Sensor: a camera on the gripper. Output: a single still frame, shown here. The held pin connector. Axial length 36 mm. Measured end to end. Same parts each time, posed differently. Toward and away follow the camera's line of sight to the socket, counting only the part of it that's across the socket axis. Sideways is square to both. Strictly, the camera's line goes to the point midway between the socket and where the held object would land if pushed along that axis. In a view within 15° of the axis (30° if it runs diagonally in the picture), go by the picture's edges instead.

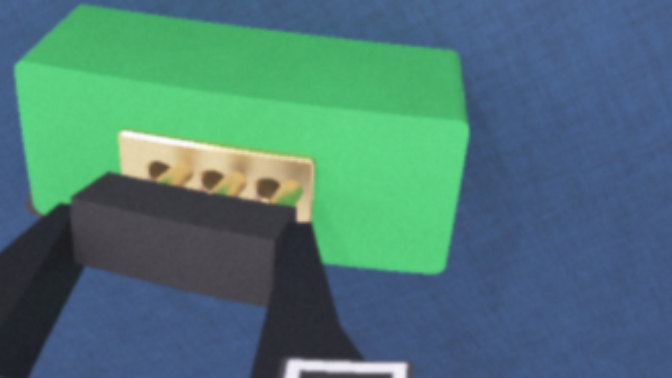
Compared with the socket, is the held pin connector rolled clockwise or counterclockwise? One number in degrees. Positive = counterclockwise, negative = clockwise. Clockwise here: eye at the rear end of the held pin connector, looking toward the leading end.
3
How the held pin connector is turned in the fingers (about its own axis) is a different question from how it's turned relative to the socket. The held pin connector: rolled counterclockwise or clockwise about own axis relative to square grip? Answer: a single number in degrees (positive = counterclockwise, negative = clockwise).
-5
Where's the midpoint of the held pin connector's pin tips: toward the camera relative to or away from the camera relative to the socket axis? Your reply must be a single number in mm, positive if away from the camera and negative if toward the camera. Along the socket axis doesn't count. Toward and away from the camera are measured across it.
-4.5
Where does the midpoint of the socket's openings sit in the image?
(213, 183)
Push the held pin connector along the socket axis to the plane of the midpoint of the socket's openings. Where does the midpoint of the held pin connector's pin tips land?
(238, 175)
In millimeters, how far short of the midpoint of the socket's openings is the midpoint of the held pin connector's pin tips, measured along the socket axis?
2.2 mm

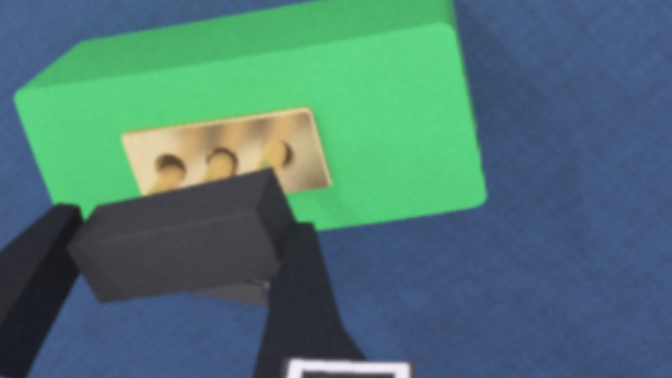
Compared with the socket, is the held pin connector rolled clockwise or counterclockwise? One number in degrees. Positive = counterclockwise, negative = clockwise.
7
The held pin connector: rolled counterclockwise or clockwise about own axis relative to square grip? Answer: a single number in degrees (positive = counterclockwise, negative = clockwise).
18
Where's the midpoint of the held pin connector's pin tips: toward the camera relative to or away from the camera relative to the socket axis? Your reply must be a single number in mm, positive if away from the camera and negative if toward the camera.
-0.1
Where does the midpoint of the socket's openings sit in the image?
(222, 162)
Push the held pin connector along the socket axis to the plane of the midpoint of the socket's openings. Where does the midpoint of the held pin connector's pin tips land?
(222, 162)
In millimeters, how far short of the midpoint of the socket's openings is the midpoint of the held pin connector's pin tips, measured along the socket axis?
0.2 mm

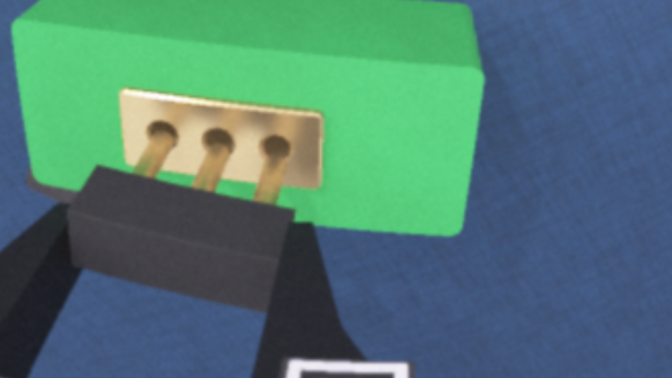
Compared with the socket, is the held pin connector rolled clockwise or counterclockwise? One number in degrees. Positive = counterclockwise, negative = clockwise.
-6
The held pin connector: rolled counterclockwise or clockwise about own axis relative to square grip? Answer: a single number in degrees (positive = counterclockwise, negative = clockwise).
-11
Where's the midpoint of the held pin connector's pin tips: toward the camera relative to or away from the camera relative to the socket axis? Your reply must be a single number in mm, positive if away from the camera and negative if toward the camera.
2.3
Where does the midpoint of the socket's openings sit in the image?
(218, 142)
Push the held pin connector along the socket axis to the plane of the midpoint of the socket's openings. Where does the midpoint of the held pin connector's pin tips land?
(218, 152)
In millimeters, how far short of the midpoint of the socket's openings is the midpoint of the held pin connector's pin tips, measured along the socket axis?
0.2 mm

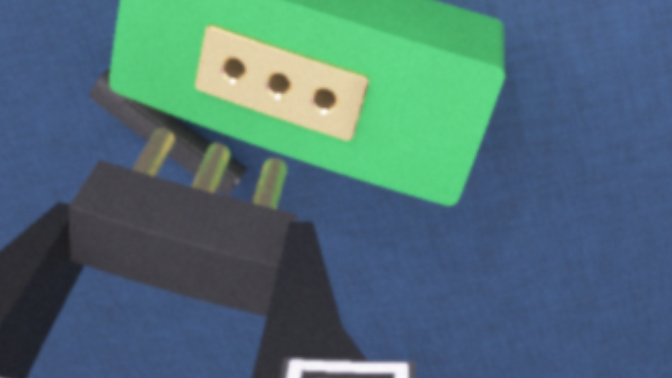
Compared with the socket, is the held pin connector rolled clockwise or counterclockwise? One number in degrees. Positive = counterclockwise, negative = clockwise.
1
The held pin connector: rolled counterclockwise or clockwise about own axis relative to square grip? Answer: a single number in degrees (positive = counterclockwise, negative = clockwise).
-14
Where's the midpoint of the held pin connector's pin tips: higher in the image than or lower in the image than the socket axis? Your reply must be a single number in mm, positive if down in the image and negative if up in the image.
-0.5
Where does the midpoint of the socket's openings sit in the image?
(278, 85)
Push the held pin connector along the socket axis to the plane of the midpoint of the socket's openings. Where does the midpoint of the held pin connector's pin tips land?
(268, 82)
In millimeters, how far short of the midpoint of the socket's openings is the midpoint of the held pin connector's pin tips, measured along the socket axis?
36.3 mm

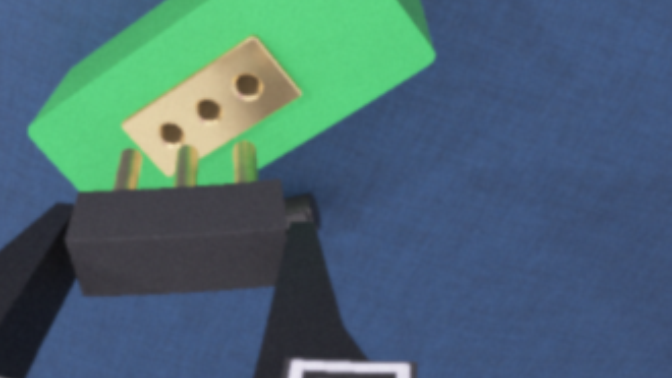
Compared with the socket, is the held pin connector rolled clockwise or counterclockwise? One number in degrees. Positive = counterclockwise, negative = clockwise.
-34
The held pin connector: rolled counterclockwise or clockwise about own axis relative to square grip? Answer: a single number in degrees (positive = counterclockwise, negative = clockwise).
0
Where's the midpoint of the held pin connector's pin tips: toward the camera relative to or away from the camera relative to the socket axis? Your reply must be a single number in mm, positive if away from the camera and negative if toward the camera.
-2.5
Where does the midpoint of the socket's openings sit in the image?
(207, 111)
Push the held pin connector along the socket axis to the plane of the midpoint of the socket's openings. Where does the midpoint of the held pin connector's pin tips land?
(205, 101)
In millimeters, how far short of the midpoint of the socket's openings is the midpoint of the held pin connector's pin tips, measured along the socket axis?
23.2 mm

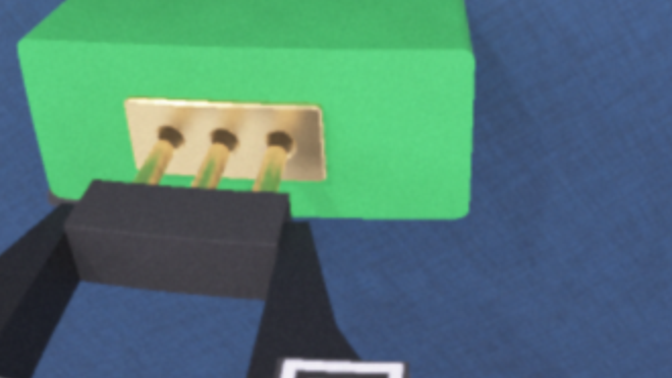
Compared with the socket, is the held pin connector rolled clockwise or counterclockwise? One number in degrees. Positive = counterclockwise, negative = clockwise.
0
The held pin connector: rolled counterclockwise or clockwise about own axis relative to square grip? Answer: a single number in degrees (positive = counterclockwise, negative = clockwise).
0
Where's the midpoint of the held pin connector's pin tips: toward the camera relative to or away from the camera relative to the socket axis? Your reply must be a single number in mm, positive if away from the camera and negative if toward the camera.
0.0
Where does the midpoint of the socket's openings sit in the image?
(223, 142)
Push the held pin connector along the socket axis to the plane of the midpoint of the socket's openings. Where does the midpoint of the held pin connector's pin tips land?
(223, 142)
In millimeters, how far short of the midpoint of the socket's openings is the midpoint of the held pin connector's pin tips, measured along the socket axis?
4.1 mm

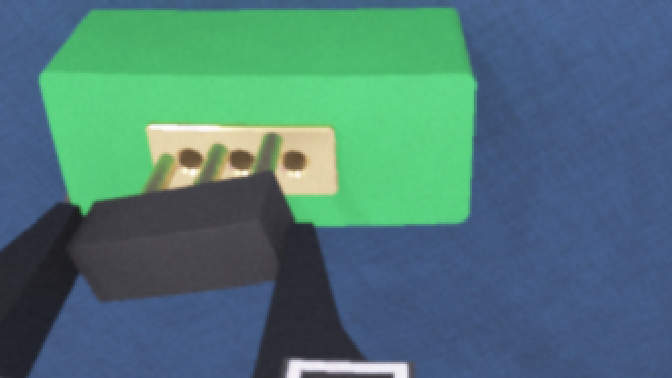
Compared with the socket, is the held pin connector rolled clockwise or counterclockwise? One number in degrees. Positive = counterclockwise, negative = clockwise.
16
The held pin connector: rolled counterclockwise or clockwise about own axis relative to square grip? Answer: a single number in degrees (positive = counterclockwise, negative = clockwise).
16
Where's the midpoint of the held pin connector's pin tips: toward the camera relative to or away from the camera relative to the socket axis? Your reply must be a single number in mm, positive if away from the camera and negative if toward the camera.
-9.3
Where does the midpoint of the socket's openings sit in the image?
(241, 162)
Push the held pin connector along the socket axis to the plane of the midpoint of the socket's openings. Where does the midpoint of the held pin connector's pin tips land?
(227, 124)
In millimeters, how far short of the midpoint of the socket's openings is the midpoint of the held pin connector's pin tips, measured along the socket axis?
11.0 mm

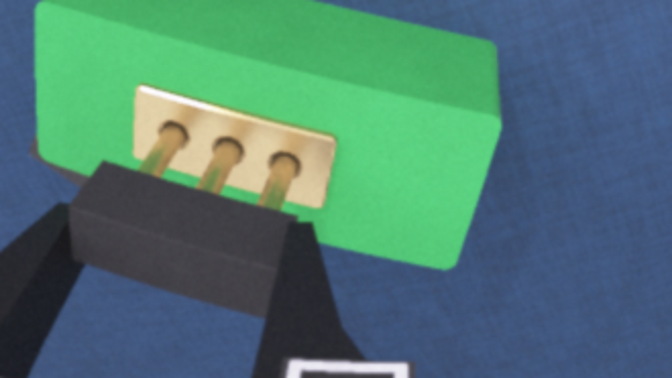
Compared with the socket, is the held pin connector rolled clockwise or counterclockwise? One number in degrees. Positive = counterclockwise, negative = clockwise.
0
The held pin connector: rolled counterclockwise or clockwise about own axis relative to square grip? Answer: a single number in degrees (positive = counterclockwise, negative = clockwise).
-12
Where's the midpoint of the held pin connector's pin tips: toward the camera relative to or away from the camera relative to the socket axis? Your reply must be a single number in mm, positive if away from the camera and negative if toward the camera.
-0.1
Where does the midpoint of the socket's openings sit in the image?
(228, 150)
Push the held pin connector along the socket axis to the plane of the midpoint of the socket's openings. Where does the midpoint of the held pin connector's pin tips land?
(228, 150)
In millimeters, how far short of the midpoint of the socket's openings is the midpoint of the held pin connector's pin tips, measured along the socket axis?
0.2 mm
